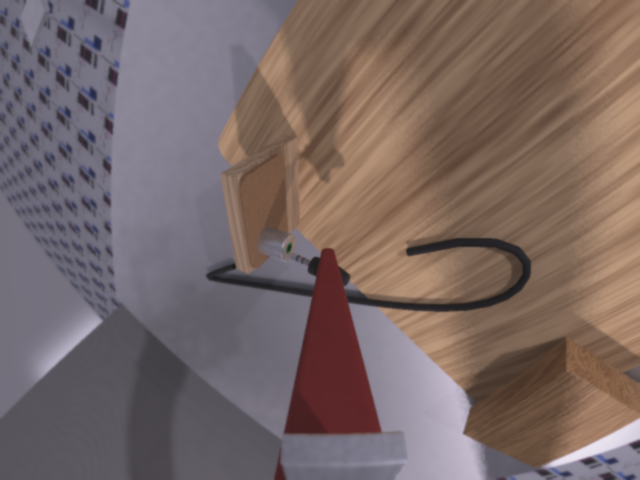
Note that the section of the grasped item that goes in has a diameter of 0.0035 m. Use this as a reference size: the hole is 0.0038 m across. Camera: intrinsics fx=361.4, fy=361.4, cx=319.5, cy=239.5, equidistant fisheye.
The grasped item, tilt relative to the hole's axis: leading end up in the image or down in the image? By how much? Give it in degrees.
Up, 4.3°
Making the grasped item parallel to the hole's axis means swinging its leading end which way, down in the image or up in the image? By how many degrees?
Down, 4.3°
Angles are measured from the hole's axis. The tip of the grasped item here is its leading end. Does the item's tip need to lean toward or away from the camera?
It needs to lean toward the camera.
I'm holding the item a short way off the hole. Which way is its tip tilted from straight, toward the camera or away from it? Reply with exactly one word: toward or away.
away
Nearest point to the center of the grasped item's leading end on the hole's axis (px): (292, 249)
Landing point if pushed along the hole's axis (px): (288, 254)
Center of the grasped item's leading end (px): (291, 255)
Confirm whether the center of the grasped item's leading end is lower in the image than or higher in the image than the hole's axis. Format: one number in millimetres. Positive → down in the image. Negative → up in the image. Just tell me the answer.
3.2
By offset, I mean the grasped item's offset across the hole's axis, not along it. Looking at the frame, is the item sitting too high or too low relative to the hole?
Too low
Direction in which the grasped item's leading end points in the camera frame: [-0.83, -0.34, 0.45]
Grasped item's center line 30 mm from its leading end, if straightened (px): (342, 272)
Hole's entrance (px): (289, 248)
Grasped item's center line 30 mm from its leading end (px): (339, 276)
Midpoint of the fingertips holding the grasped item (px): (327, 264)
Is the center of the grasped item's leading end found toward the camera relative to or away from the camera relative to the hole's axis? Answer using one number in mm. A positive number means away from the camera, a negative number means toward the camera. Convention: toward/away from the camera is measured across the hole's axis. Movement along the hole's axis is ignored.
1.3
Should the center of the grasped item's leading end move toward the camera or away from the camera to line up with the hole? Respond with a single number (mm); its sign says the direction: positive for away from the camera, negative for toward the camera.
-1.3
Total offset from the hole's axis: 3.5 mm
